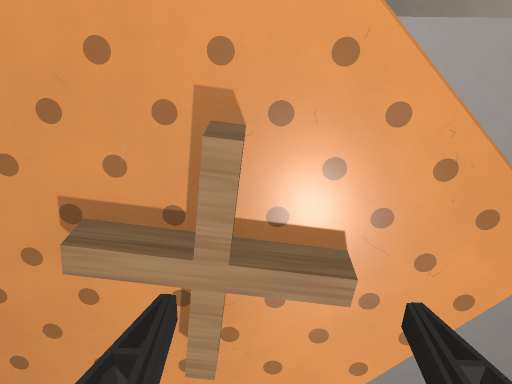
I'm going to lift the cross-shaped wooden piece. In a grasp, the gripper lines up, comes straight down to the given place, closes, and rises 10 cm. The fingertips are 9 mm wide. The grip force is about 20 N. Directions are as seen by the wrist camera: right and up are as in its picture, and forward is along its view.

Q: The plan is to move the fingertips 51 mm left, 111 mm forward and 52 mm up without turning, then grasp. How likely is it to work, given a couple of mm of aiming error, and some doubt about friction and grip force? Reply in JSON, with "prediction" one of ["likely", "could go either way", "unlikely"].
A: {"prediction": "unlikely"}

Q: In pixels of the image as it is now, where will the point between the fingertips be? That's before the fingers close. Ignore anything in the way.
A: (181, 157)

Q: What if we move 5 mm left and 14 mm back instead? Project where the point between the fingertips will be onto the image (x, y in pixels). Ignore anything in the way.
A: (274, 328)

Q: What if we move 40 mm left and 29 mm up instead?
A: (145, 205)
